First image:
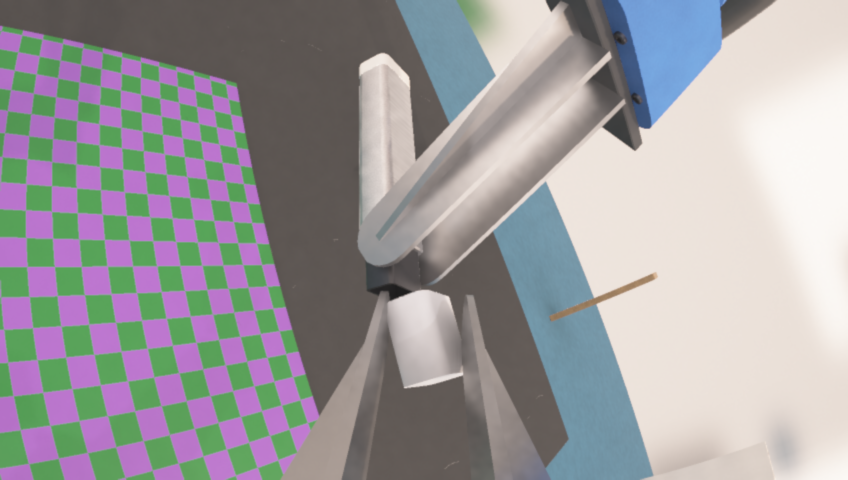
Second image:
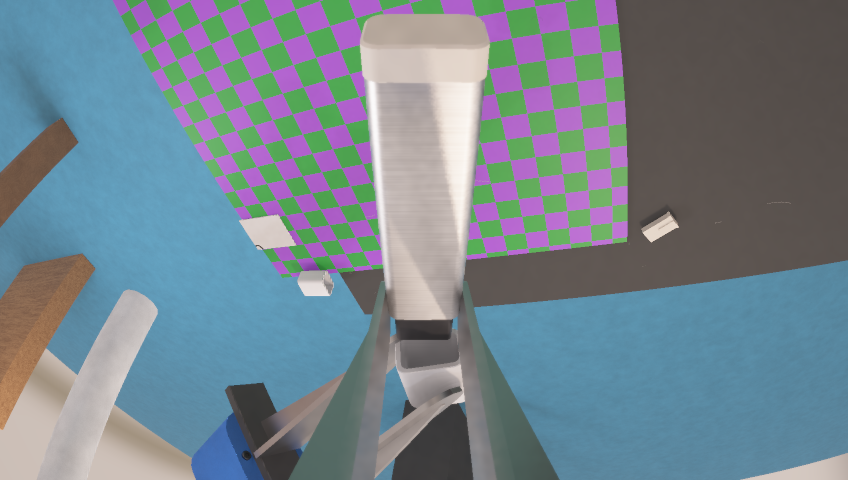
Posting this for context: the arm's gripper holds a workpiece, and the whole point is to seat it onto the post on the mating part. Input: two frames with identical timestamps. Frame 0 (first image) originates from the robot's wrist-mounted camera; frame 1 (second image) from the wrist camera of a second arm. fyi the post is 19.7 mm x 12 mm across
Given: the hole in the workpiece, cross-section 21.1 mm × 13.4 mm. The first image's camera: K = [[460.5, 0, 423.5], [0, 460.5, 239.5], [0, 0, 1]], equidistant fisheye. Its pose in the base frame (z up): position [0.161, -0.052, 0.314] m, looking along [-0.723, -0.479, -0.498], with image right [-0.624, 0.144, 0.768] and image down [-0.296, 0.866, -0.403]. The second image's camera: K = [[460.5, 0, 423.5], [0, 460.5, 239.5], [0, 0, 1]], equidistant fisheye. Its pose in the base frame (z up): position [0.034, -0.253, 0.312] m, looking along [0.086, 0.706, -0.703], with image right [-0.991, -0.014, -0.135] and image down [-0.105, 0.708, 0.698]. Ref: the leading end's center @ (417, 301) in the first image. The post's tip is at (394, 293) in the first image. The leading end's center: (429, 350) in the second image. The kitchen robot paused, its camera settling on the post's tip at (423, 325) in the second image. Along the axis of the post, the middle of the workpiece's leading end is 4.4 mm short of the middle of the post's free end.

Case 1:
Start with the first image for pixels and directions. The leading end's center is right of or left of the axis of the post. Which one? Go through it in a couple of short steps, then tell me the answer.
Leading end at (417, 301), post at (394, 293)
Gap along the axis ≈ 4.4 mm
Pushed straight on, it lands at (416, 289)
Its miss has a component of 21.8 px right
Scale that way ≈ 2.84 px/mm
Offset = 21.8 / 2.84 = 7.7 mm
Final answer: right
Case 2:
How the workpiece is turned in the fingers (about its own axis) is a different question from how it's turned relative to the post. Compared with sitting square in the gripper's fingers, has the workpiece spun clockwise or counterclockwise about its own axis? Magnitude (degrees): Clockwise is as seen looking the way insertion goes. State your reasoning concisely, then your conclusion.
Across its leading end, its midline runs from (396, 309) to (438, 292)
Square in the fingers, that would run from (393, 307) to (440, 295)
So it's rolled about 26° counterclockwise
Final answer: counterclockwise, 26°
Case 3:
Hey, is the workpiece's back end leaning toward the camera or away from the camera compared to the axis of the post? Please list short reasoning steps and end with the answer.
If it were straight, the workpiece would be seen about 72° from end-on
It's seen about 76° from end-on
Its back end leans 76 - 72 = 4° away from the camera, so its leading end points toward the camera
Final answer: away
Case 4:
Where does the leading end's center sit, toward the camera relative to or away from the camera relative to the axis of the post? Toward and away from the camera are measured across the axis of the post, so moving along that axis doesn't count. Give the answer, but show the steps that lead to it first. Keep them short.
The first image: leading end at (417, 301), post at (394, 293)
The second image: leading end at (429, 350), post at (423, 325)
Let g be the gap along the axis, d the offset away from the first image's camera, and s the offset to the right in the first image
s ≈ 7.7 mm
In the first image it looks 3.2 mm out along the axis: 0.94 g + 0.33 d - 0.01 s = 3.2
In the second image it looks 1.9 mm across the axis (right is positive): 0.85 d + 0.53 s = 1.9
Solving: g = 4.4 mm, d = -2.6 mm
Final answer: toward
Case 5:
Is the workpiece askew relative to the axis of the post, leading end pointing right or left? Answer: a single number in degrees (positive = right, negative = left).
-11
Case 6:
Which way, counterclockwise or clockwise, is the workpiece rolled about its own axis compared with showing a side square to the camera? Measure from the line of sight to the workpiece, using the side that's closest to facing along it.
counterclockwise
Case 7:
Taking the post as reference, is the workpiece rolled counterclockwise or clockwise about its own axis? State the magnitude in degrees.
clockwise, 4°
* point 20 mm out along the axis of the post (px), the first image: (397, 348)
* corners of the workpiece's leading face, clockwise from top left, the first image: (378, 305), (423, 287), (452, 297), (411, 312)
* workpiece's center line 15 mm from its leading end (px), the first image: (428, 342)
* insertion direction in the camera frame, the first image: [-0.08, -0.90, 0.43]
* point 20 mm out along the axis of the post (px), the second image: (423, 349)
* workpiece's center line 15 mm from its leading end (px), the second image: (434, 371)
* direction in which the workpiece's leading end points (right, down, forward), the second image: [-0.15, -0.73, -0.67]
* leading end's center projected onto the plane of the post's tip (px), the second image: (429, 344)
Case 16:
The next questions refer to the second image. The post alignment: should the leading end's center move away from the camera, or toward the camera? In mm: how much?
away, 7.9 mm
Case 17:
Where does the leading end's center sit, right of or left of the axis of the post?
right
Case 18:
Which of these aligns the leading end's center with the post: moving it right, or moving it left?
left
